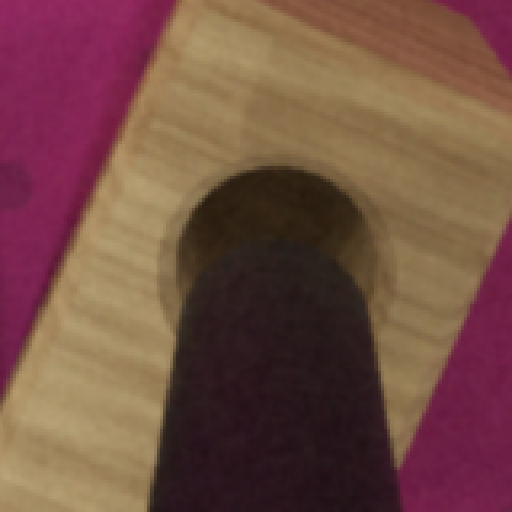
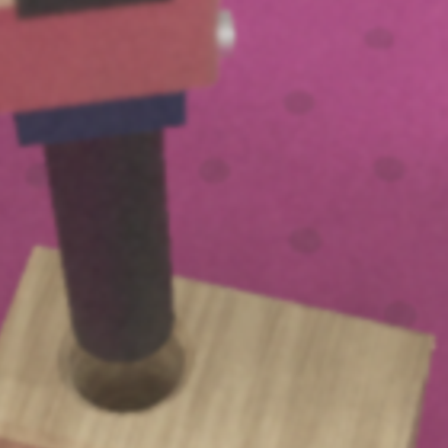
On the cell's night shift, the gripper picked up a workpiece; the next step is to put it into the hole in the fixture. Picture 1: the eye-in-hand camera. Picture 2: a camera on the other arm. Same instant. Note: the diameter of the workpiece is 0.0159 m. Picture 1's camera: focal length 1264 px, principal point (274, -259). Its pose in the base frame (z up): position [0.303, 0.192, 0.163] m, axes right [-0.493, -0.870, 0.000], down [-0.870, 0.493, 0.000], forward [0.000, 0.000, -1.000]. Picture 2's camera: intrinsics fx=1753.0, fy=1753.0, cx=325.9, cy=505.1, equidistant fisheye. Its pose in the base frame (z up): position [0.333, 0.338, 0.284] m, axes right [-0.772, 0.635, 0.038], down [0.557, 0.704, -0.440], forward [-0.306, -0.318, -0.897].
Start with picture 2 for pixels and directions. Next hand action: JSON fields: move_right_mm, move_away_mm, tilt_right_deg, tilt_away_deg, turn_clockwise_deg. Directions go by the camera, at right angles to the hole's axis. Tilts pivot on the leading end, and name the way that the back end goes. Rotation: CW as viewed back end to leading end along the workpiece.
{"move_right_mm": -0.2, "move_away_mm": 0.1, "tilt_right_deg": 0, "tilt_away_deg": 0, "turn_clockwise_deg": 0}
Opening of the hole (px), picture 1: (276, 274)
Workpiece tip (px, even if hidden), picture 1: (275, 325)
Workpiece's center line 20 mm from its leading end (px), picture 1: (275, 464)
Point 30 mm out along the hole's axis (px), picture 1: (277, 464)
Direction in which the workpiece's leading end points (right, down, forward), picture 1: [0.00, 0.00, 1.00]
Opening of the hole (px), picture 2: (125, 357)
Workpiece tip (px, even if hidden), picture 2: (123, 325)
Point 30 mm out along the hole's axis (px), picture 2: (113, 248)
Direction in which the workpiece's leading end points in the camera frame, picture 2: [-0.04, 0.44, 0.90]
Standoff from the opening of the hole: 9.5 mm
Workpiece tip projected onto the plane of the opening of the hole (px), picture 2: (127, 357)
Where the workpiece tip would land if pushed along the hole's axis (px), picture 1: (274, 276)
